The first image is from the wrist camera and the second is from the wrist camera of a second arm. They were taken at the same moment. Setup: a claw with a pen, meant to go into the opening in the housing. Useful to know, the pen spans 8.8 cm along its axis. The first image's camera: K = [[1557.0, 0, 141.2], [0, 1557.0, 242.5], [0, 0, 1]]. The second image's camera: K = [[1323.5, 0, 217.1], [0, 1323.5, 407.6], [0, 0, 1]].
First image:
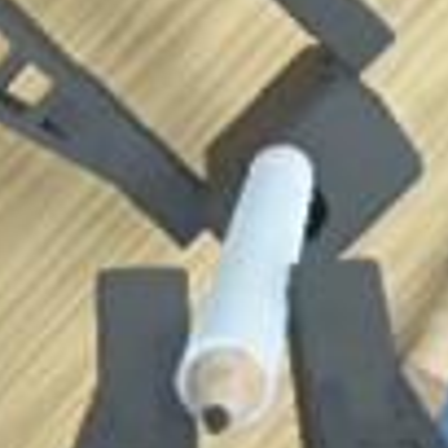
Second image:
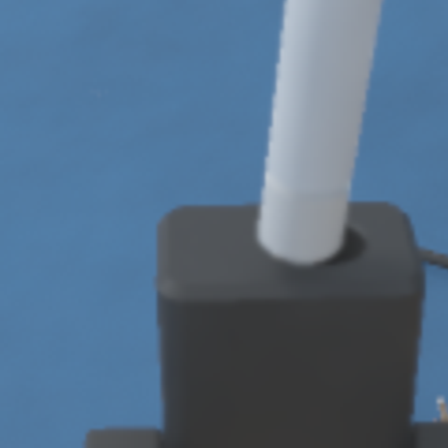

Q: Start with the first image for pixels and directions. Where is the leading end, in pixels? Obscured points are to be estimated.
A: (281, 174)
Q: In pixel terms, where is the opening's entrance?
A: (293, 213)
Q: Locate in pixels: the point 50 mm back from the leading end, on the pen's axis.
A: (251, 287)
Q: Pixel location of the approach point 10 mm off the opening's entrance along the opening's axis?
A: (297, 231)
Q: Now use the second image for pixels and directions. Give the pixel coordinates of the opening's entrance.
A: (323, 240)
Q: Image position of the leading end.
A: (298, 245)
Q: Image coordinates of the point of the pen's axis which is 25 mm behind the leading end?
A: (332, 11)
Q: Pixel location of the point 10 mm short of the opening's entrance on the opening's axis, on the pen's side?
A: (327, 154)
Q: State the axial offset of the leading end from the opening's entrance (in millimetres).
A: 3 mm
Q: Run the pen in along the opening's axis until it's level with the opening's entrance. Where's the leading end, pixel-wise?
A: (298, 268)
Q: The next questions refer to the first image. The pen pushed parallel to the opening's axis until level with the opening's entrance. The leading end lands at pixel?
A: (280, 170)
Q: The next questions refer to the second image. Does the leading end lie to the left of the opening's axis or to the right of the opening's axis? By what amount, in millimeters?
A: left, 3 mm
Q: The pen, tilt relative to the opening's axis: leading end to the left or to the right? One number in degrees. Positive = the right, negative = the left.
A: -6
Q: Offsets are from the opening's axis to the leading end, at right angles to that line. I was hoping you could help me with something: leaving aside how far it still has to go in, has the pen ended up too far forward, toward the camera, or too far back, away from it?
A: forward
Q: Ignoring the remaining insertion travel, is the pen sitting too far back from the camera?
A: No.
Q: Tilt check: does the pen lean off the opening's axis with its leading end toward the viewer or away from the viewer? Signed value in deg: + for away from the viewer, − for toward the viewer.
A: 3
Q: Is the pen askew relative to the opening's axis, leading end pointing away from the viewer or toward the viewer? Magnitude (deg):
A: away, 3°
